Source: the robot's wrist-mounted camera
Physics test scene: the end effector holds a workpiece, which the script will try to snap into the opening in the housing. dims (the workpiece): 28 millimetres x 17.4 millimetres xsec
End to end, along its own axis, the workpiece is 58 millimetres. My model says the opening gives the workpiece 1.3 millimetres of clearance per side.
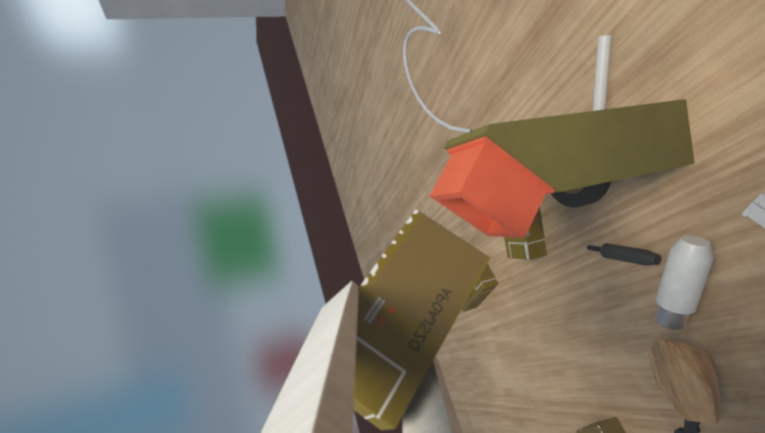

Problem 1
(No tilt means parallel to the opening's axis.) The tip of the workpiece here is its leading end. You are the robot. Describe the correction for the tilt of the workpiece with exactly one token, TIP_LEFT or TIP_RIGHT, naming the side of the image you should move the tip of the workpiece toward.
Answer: TIP_LEFT
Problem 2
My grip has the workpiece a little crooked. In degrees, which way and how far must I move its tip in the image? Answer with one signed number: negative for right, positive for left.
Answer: 4°
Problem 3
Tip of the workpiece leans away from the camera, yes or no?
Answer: Yes
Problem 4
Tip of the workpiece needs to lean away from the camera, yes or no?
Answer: No
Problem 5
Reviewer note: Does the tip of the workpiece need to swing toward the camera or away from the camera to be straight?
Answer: The tip needs to swing 19° toward the camera.
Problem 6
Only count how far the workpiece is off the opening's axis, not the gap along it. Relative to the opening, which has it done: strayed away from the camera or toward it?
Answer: toward
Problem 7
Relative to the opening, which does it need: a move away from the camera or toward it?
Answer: away
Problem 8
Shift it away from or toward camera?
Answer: Away
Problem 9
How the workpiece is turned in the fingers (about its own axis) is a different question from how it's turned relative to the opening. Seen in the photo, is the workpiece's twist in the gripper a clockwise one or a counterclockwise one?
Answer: It's a counterclockwise twist.
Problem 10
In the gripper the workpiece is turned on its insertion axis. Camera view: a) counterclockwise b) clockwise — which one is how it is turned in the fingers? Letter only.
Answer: a
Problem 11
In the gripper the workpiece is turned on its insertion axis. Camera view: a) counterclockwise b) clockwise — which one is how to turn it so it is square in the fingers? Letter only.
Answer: b
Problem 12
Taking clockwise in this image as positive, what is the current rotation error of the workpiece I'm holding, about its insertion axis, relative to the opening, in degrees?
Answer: -23°
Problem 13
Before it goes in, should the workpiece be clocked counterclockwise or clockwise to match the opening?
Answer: clockwise
